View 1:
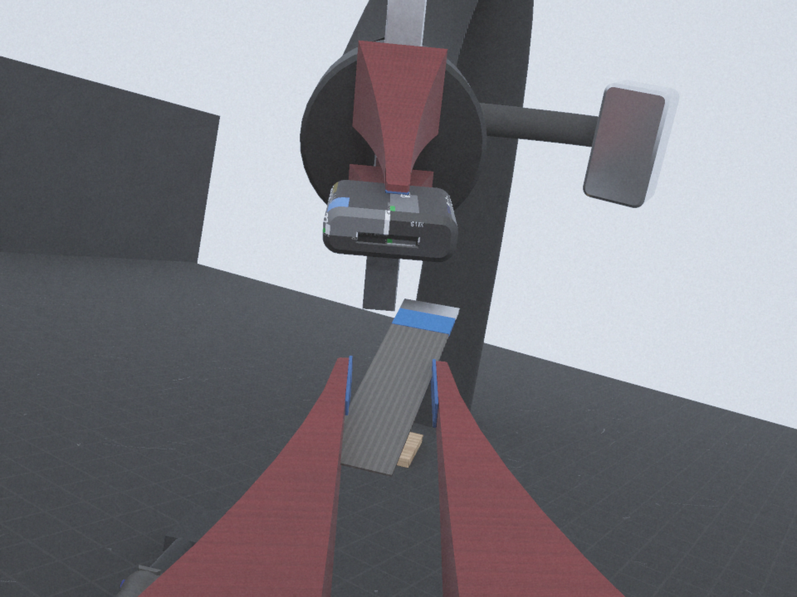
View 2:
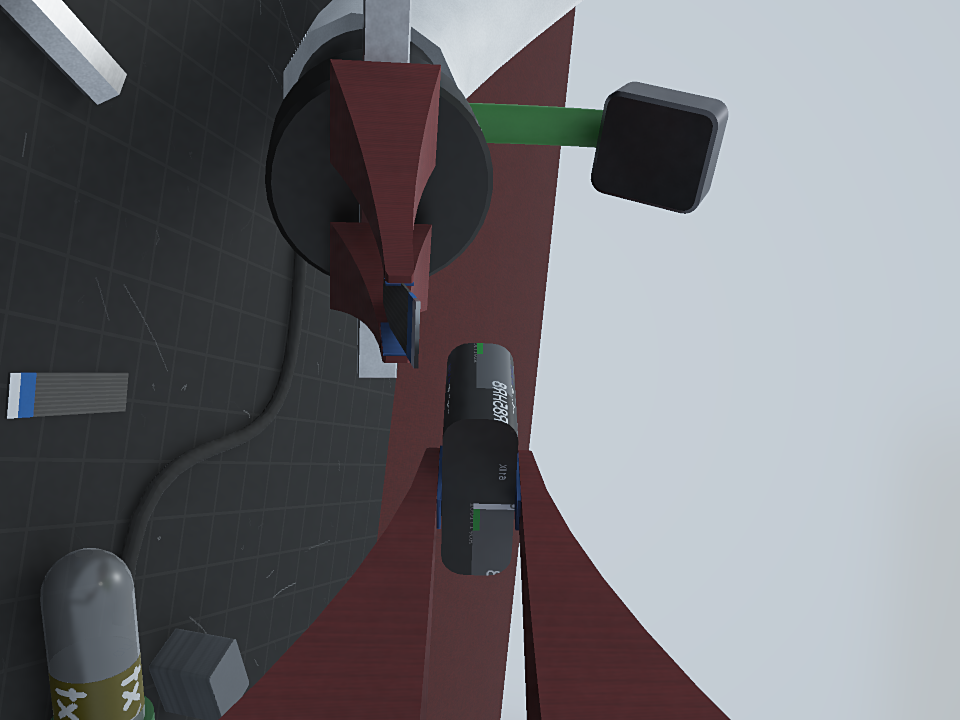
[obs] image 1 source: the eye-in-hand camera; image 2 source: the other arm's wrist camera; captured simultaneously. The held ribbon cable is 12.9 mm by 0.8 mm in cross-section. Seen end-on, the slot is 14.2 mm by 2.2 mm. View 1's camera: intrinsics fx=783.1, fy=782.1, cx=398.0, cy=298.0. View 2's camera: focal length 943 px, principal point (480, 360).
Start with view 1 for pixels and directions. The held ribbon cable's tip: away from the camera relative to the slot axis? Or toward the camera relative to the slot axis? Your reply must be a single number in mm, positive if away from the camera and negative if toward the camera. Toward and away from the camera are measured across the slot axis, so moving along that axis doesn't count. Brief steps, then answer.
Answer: View 1: tip at (431, 304), slot at (387, 240)
View 2: tip at (417, 335), slot at (474, 415)
Let g be the gap along the axis, d the offset away from view 1's camera, and s the offset to the right in view 1
s ≈ 9.1 mm
In view 1 it looks 14.7 mm out along the axis: 0.33 g + 0.94 d - 0.07 s = 14.7
In view 2 it looks 15.0 mm out along the axis: 0.55 g + 0.15 d + 0.82 s = 15.0
Solving: g = 10.2 mm, d = 12.7 mm
Answer: 12.7
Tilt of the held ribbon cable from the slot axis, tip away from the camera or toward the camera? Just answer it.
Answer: Toward
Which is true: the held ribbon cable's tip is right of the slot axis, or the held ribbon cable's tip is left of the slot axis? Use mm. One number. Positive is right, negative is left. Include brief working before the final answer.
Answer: Tip at (431, 304), slot at (387, 240)
Gap along the axis ≈ 10.2 mm
Pushed straight in, it lands at (429, 287)
Its miss has a component of 38.6 px right
Scale that way ≈ 4.23 px/mm
Offset = 38.6 / 4.23 = 9.1 mm
Answer: 9.1
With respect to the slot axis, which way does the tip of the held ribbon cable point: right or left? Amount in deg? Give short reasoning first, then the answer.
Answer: Tip at (431, 304)
50 mm back along its center line: (360, 458)
If it were straight, that would be at (446, 424)
The difference has a component of 88.1 px left
At about 5.77 px/mm, that's 88.1 / 5.77 = 15.3 mm
Its back end leans asin(15.3 / 50) = 18° that way, so its tip points right
Answer: Right, 18°
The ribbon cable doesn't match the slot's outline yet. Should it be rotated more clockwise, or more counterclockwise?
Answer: It should be rotated more clockwise.
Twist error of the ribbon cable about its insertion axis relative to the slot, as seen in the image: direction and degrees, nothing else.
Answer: counterclockwise 3°
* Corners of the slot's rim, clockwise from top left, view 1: (357, 232), (418, 238), (417, 247), (357, 241)
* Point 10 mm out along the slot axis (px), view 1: (387, 254)
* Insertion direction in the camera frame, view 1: [-0.01, -0.40, 0.92]
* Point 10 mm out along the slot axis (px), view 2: (474, 387)
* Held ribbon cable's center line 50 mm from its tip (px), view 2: (385, 290)
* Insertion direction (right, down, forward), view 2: [0.00, 0.50, -0.87]
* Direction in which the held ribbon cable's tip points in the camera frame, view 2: [0.21, 0.24, -0.95]
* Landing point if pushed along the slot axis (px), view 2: (413, 362)
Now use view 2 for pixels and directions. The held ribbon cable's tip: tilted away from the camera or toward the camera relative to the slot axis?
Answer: Toward
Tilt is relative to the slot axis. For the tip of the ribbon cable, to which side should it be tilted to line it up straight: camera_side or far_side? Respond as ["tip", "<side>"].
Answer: ["tip", "far_side"]
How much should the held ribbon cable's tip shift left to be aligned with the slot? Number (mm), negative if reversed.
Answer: -11.5
